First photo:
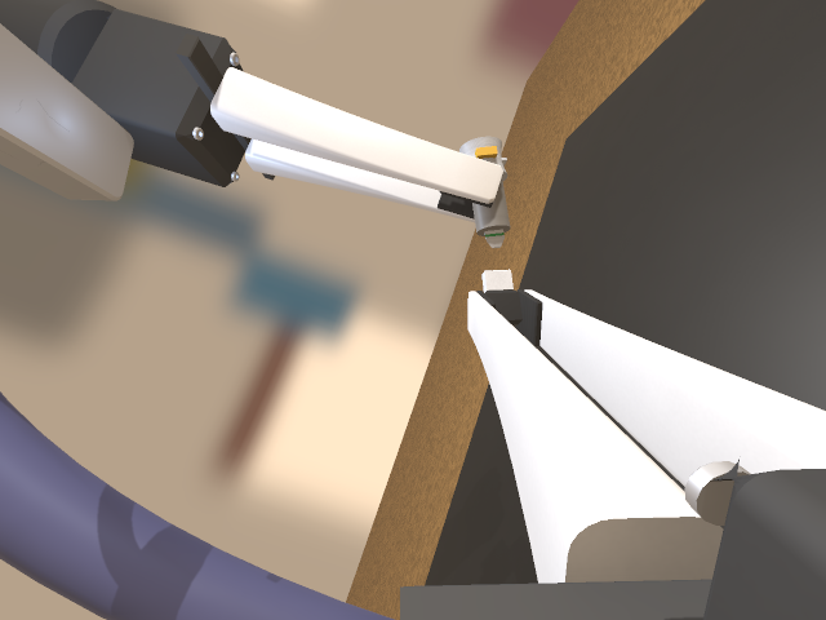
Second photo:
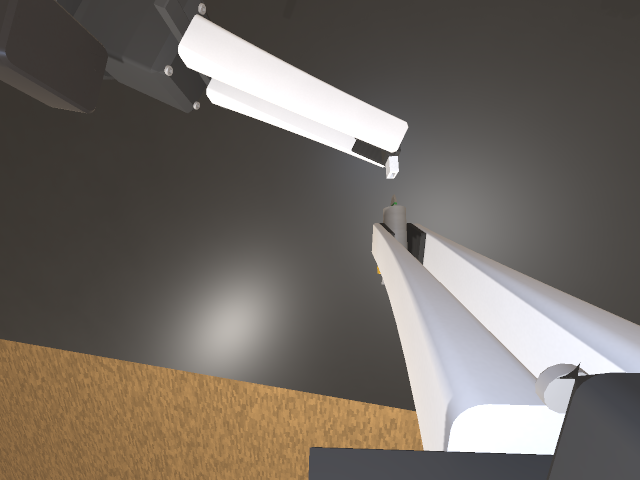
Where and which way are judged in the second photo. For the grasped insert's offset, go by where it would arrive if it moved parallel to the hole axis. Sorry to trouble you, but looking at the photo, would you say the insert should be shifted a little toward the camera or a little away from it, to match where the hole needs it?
toward
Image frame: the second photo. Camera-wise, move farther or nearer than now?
Nearer
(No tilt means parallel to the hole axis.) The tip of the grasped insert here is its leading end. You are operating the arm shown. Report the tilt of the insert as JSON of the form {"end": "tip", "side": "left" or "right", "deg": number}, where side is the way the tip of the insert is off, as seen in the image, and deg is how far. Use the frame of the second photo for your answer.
{"end": "tip", "side": "right", "deg": 2.1}
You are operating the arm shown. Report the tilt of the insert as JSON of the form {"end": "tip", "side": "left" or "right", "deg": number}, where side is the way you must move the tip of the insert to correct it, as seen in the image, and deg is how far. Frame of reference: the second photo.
{"end": "tip", "side": "left", "deg": 2.1}
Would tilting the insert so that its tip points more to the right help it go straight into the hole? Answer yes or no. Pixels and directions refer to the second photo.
no
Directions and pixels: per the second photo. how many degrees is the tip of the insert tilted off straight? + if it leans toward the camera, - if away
-2.9°
